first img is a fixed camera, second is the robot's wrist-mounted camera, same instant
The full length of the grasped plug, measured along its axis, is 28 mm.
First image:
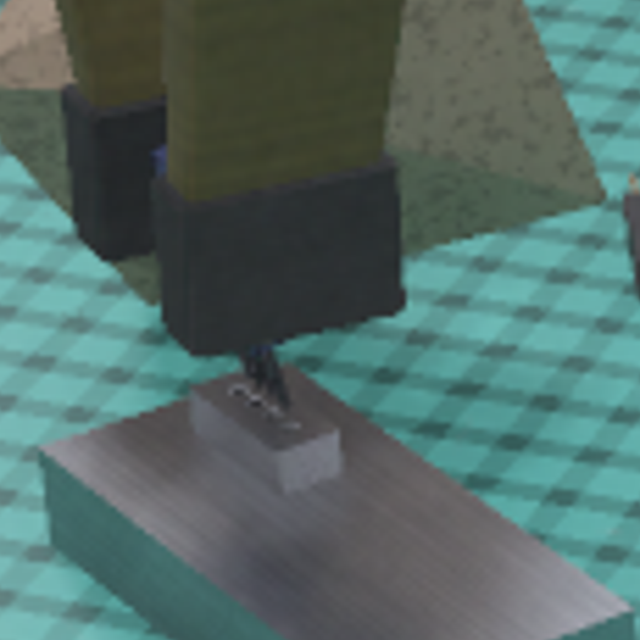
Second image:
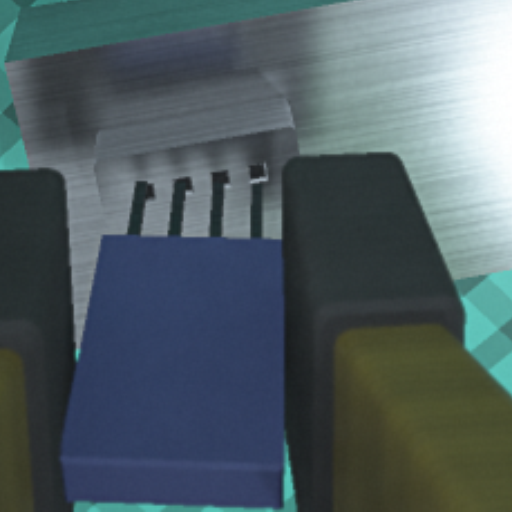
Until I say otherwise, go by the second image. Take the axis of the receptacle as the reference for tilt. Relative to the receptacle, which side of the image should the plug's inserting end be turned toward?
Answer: Left
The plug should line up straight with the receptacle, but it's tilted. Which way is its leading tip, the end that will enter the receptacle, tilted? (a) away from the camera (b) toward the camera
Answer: b
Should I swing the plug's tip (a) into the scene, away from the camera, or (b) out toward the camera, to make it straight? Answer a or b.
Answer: a
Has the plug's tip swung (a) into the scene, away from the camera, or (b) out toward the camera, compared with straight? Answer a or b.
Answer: b
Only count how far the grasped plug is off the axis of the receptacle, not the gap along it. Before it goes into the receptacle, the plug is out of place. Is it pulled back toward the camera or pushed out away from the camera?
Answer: Pulled back
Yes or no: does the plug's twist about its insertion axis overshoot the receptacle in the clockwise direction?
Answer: Yes
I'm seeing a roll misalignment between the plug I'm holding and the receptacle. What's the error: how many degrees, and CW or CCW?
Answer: 8° CW
